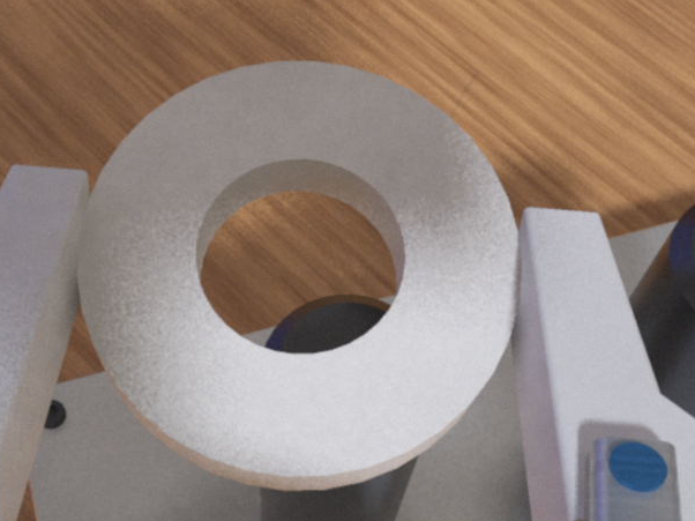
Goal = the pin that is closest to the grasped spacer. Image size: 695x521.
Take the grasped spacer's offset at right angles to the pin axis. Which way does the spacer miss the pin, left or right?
left
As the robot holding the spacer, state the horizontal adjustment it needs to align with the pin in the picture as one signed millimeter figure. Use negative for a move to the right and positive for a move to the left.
-7 mm
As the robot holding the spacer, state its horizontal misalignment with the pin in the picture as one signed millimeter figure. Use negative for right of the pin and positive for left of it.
+7 mm
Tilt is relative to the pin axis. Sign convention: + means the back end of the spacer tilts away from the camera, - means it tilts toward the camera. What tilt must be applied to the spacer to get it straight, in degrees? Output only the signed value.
+7
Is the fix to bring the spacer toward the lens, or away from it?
Toward the lens, 8 mm.
